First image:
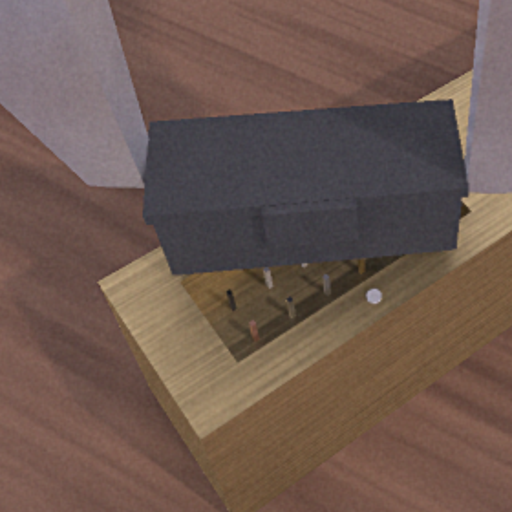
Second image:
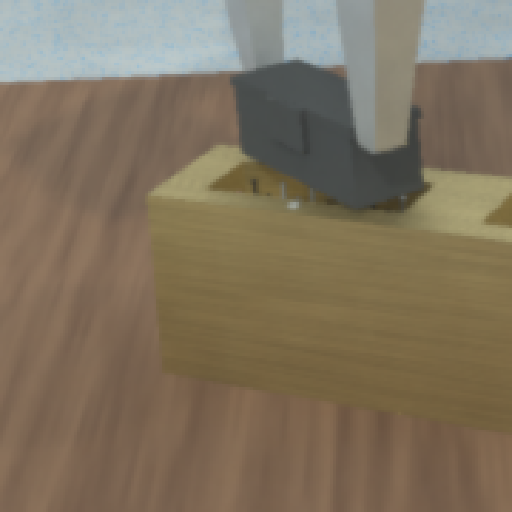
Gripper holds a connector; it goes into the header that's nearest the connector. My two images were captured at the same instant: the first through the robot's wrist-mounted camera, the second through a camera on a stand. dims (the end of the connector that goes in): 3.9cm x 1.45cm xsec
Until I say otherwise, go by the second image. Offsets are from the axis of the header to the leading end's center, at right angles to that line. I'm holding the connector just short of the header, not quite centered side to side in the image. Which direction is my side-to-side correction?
Leftward.
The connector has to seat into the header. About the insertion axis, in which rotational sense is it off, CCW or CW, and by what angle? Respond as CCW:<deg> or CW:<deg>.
CW:31
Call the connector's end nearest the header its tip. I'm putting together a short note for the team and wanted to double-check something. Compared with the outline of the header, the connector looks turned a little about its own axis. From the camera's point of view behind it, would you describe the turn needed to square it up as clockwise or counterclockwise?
Counterclockwise
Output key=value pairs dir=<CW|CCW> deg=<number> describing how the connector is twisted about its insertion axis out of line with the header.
dir=CW deg=31
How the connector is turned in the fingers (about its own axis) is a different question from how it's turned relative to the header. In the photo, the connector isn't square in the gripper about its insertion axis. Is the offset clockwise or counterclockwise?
Counterclockwise
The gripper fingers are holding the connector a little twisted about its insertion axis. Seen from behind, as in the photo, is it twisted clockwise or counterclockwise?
Counterclockwise
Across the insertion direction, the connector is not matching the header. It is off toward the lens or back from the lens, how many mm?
Back from the lens, 4 mm.
